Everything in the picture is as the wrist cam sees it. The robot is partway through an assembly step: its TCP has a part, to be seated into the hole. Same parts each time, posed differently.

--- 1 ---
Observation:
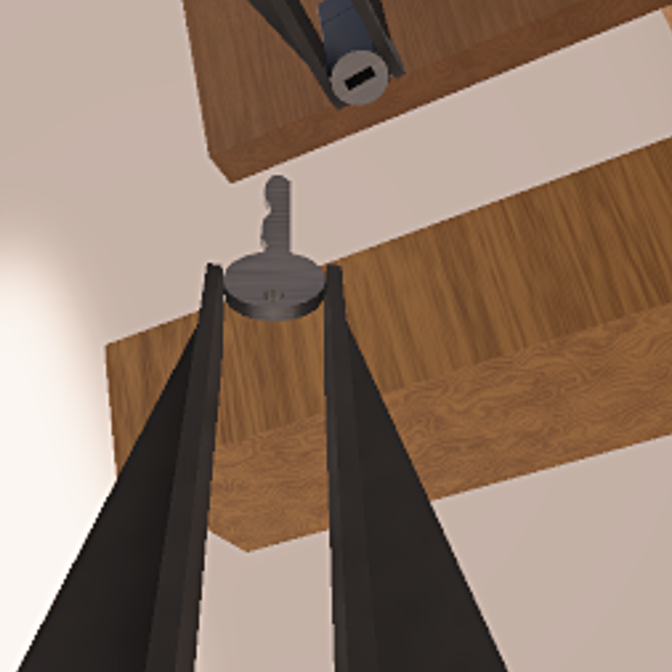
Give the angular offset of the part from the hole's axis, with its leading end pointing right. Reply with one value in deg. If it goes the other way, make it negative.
2

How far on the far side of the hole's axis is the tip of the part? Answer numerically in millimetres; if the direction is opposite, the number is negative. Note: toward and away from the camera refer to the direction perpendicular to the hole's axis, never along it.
20.5

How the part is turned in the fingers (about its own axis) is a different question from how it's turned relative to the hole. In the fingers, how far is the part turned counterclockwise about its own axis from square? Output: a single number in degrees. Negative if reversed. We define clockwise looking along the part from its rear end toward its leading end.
0

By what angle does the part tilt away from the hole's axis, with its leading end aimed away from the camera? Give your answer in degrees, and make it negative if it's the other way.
-2

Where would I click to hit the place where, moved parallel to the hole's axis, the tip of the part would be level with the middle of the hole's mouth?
(277, 177)

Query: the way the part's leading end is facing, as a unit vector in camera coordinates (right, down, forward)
[0.08, -0.59, 0.81]

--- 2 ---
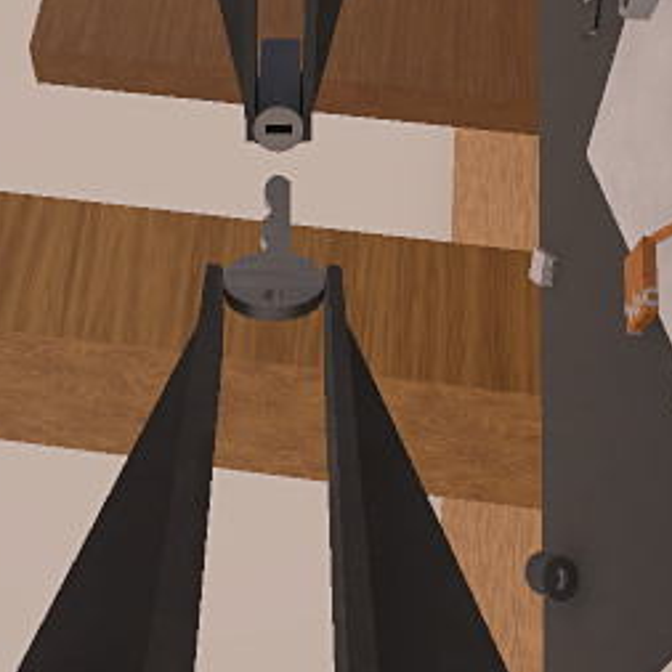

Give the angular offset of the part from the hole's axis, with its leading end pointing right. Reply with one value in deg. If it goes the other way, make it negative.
0

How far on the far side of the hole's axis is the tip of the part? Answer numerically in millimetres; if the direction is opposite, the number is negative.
0.0

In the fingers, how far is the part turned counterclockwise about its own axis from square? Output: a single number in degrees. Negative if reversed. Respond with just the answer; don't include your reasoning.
0

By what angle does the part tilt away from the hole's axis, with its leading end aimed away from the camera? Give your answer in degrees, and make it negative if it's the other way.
0

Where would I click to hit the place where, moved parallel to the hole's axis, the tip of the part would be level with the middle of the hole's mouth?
(278, 129)

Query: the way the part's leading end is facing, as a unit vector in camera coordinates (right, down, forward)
[0.08, -0.59, 0.81]

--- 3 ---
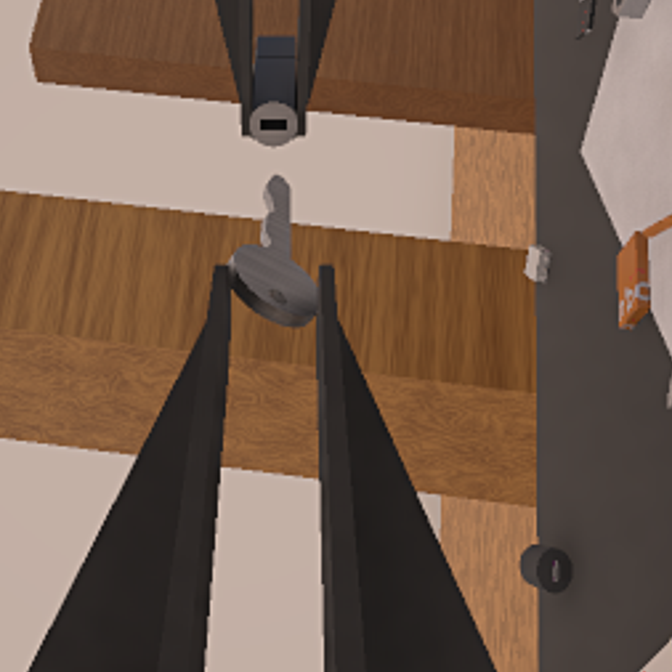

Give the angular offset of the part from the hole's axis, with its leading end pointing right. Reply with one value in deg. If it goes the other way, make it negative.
0

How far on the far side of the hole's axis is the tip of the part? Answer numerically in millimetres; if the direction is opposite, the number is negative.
-1.2

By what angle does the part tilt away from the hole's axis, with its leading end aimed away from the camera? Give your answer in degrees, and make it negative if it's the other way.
0

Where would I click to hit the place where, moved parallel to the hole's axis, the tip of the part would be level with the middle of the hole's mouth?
(278, 120)

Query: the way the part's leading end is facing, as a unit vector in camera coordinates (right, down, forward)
[0.08, -0.59, 0.81]

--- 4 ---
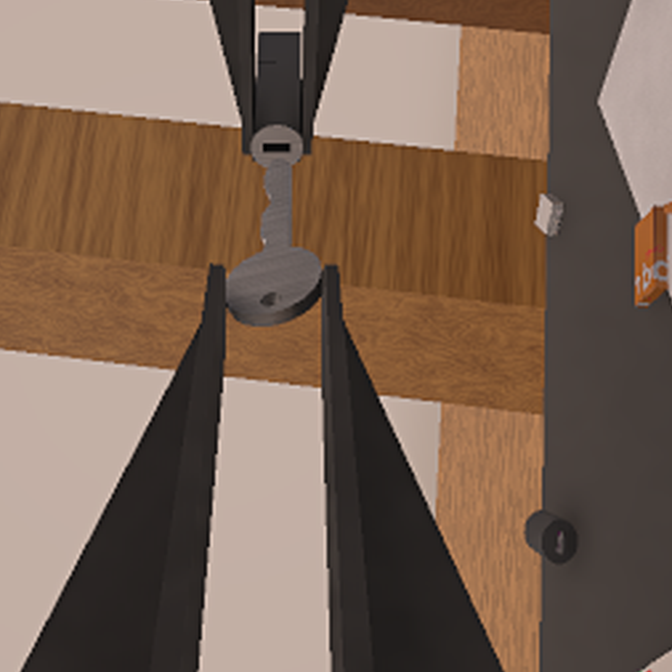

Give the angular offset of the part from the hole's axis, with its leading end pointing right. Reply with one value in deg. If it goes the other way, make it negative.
0

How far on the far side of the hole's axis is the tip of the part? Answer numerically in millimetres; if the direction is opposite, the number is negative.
-3.2

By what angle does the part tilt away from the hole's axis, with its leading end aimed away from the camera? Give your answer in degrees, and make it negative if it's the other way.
0

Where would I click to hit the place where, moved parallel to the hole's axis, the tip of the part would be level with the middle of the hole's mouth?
(278, 135)

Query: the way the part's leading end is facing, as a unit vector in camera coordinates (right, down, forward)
[0.08, -0.66, 0.74]

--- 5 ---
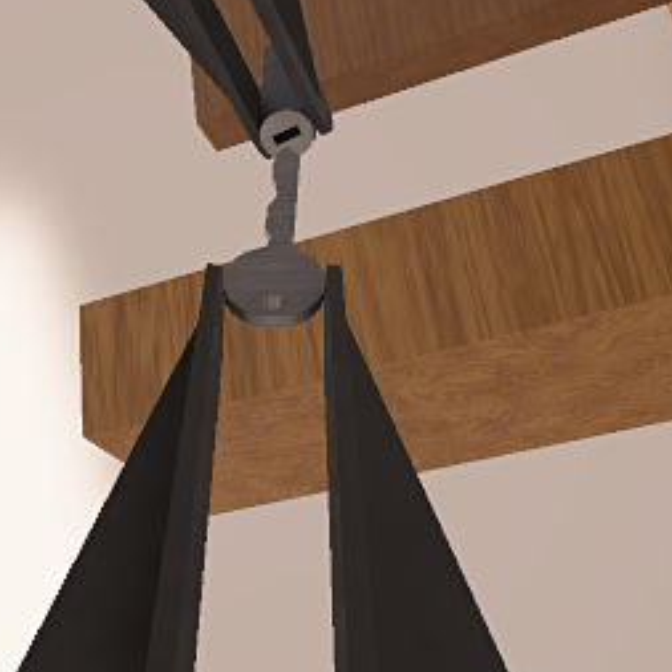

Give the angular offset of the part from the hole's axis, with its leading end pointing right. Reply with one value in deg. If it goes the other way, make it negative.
3

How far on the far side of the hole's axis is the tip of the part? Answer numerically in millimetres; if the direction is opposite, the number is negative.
0.0

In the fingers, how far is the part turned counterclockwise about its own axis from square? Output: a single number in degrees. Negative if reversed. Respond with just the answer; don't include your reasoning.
0

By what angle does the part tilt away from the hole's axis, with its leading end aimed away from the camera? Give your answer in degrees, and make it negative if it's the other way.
-10

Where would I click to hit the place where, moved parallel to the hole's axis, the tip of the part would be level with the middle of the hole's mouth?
(286, 135)

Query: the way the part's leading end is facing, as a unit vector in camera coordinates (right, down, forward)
[0.12, -0.71, 0.69]

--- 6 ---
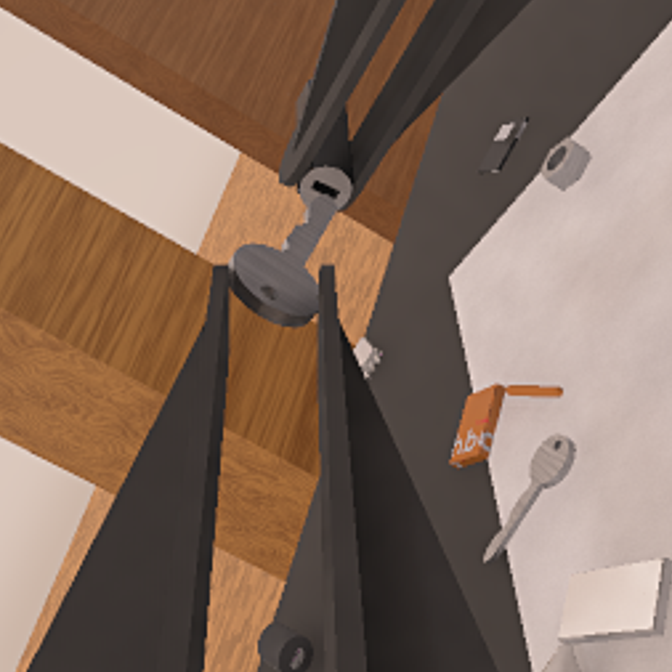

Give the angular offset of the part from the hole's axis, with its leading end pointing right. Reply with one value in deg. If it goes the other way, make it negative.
14

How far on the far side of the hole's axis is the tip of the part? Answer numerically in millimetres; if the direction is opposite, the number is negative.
-1.9

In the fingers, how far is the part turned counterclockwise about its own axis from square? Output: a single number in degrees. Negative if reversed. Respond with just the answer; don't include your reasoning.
-30

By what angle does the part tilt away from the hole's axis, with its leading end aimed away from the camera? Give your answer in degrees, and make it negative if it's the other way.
7

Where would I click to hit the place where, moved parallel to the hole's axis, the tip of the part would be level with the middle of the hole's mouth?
(326, 182)

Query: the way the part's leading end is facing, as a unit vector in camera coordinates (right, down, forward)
[0.33, -0.48, 0.81]

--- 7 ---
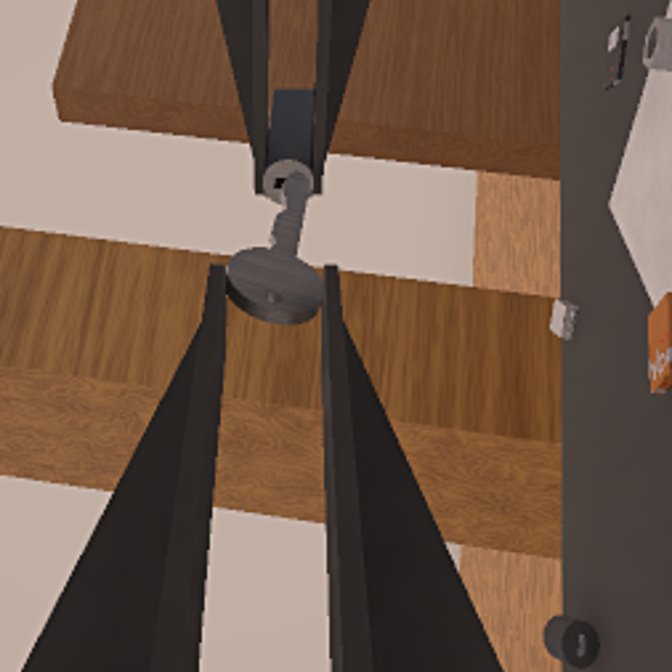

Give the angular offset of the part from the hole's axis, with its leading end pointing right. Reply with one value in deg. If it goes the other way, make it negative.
5

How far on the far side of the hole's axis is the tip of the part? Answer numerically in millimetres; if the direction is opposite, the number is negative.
-7.5

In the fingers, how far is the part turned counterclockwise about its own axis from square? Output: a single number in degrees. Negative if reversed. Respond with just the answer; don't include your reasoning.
-16

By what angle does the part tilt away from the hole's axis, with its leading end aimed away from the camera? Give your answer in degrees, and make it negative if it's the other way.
-4

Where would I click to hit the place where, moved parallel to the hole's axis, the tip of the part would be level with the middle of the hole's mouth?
(298, 154)

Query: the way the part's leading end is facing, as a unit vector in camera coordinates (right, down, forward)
[0.18, -0.60, 0.78]

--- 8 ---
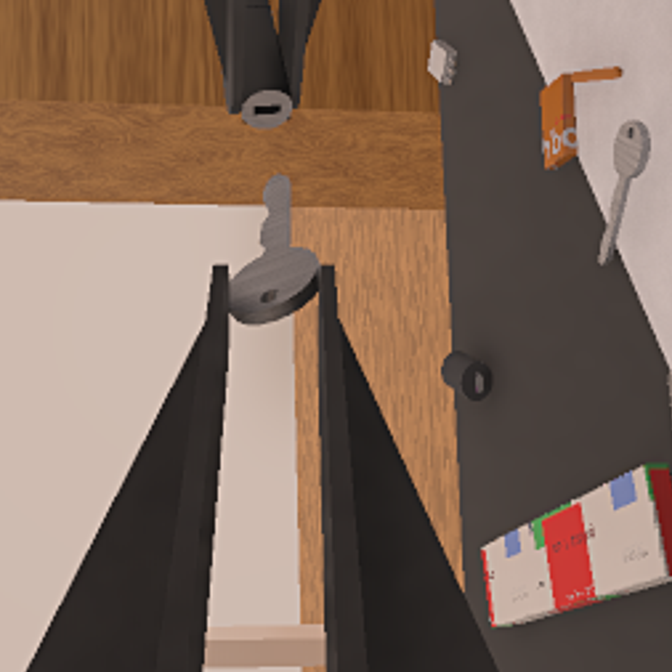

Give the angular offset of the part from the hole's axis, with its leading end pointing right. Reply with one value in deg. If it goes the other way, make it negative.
6

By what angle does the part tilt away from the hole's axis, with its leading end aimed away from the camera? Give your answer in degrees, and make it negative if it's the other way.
19

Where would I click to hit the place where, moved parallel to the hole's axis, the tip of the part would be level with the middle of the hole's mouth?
(262, 110)

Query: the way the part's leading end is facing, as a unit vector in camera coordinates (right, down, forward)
[0.08, -0.59, 0.81]
